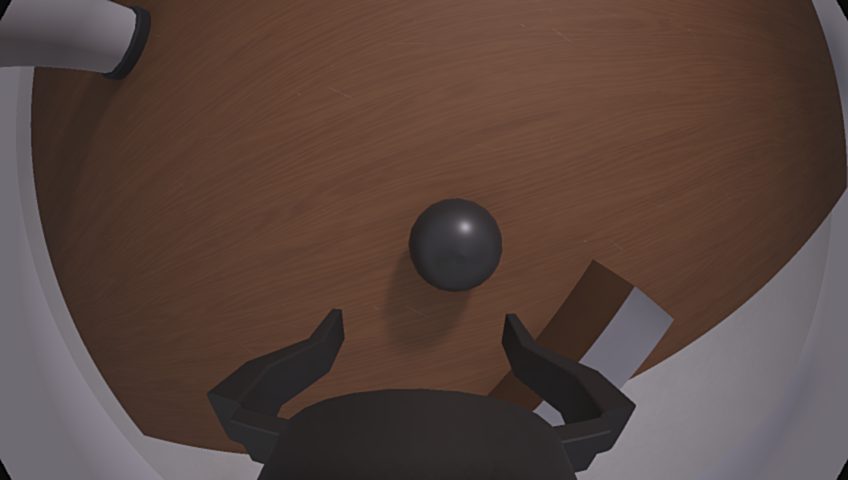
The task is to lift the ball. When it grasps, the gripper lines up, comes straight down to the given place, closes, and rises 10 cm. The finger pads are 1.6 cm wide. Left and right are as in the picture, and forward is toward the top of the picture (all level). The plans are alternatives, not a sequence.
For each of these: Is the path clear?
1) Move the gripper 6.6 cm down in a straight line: No
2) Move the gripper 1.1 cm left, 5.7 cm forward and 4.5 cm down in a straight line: Yes
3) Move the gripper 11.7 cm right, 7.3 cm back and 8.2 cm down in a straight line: No
